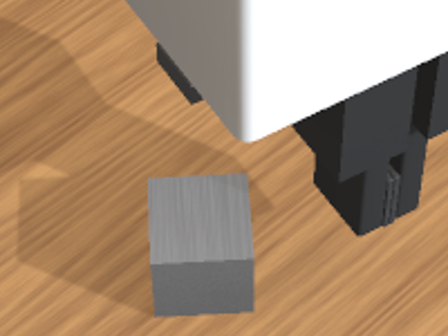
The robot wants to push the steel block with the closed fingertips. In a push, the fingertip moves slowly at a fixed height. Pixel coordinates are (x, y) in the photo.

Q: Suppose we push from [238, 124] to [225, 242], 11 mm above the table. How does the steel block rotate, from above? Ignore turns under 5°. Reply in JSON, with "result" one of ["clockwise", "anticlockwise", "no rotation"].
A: {"result": "clockwise"}
